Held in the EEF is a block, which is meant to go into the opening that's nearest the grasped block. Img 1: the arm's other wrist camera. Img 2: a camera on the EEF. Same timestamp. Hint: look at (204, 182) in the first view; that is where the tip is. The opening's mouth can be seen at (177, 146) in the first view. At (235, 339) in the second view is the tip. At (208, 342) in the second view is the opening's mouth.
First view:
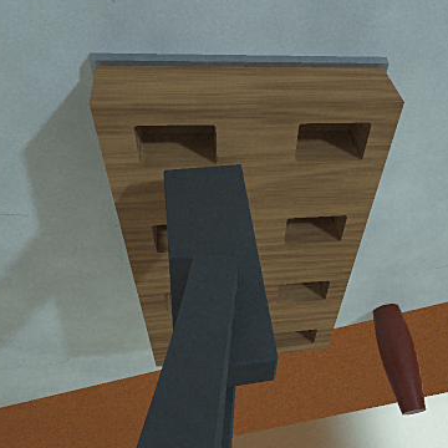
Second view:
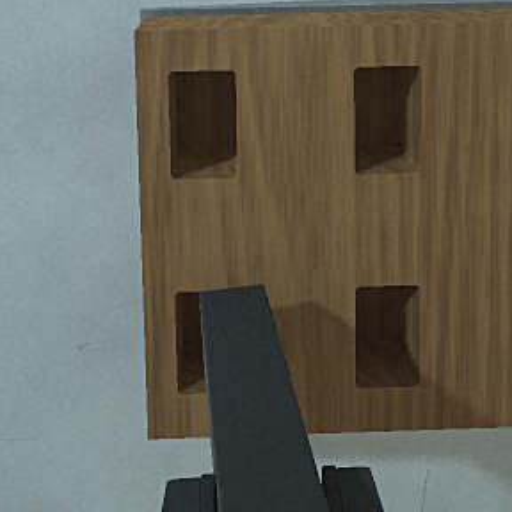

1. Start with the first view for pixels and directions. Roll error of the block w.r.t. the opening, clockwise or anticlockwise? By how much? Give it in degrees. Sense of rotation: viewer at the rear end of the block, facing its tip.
anticlockwise, 2°
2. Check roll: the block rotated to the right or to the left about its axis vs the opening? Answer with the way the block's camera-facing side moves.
left
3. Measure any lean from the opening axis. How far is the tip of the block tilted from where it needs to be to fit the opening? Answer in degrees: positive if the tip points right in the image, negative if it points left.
-2°
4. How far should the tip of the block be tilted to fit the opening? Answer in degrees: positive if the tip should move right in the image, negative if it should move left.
+2°
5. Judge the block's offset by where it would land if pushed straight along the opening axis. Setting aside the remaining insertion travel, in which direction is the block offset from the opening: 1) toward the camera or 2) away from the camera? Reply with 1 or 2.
2
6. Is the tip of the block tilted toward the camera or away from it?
toward
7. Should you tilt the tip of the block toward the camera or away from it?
away
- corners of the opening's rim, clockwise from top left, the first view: (133, 125), (216, 124), (217, 164), (140, 166)
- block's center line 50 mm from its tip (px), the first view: (223, 332)
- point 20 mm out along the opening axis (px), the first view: (179, 190)
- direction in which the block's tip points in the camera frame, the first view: [-0.19, -0.82, 0.54]
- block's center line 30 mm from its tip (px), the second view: (255, 456)
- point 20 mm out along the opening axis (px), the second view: (205, 411)
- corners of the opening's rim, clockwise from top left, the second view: (174, 292), (240, 290), (242, 392), (177, 394)
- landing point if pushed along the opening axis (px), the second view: (234, 310)
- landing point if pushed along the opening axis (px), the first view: (202, 161)
